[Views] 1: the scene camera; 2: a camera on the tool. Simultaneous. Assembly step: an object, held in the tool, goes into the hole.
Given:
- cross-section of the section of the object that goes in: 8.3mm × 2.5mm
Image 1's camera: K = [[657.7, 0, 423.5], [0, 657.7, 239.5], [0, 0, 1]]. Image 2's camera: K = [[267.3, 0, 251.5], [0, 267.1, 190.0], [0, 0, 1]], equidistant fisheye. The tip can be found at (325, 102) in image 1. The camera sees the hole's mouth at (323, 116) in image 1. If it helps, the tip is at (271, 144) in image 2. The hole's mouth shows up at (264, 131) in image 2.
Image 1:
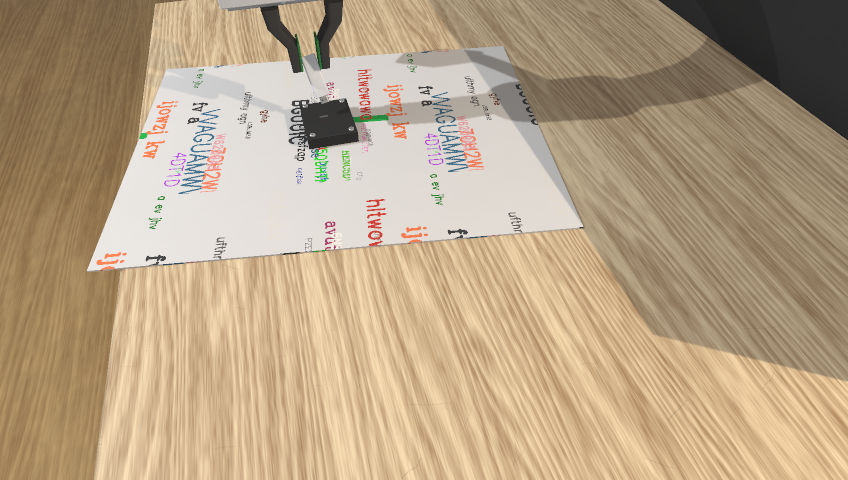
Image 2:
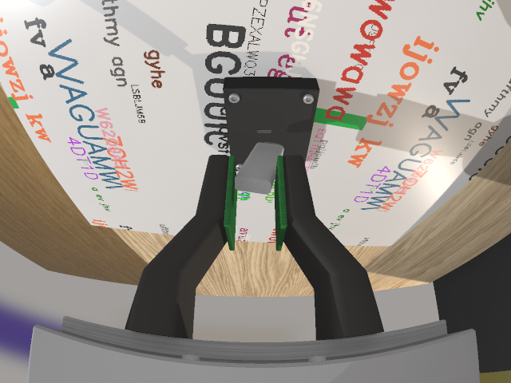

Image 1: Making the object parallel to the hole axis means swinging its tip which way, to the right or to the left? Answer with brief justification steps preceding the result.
Tip at (325, 102)
30 mm back along its center line: (314, 73)
If it were straight, that would be at (321, 75)
The difference has a component of 7.1 px to the left
At about 1.02 px/mm, that's 7.1 / 1.02 = 7.0 mm
Its rear end leans asin(7.0 / 30) = 13° that way, so its tip points to the right
=> left
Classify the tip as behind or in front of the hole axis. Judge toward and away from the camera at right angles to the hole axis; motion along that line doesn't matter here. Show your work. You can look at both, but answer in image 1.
Image 1: tip at (325, 102), hole at (323, 116)
Image 2: tip at (271, 144), hole at (264, 131)
Let g be the gap along the axis, d the offset away from image 1's camera, and s the offset to the right in image 1
s ≈ 3.6 mm
In image 1 it looks 13.1 mm out along the axis: 0.86 g + 0.51 d = 13.1
In image 2 it looks 7.1 mm out along the axis: 0.69 g - 0.72 d + 0.08 s = 7.1
Solving: g = 13.3 mm, d = 3.3 mm
=> behind
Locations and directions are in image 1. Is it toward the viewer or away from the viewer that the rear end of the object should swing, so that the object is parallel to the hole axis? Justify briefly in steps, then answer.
If it were straight, the object would be seen about 61° from end-on
It's seen about 88° from end-on
Its rear end leans 88 - 61 = 27° away from the viewer, so its tip points toward the viewer
=> toward
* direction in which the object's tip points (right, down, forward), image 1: [0.33, 0.90, 0.28]
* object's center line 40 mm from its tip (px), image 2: (256, 175)
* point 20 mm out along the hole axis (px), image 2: (264, 157)
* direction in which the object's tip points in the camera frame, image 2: [0.22, -0.47, 0.86]
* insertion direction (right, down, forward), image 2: [0.01, -0.83, 0.55]
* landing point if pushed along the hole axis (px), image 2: (270, 127)
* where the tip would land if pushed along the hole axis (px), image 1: (327, 114)
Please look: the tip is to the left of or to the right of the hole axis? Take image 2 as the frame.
right
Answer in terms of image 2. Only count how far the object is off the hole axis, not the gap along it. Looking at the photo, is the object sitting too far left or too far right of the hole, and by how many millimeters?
Too far right, 4.0 mm
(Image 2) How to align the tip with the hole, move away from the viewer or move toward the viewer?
away
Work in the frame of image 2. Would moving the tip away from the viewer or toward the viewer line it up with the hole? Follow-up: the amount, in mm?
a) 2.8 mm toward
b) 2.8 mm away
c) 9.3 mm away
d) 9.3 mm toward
b
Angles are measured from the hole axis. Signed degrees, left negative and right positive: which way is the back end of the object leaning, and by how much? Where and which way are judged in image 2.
-10°
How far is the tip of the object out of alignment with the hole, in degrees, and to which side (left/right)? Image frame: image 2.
10 degrees, right
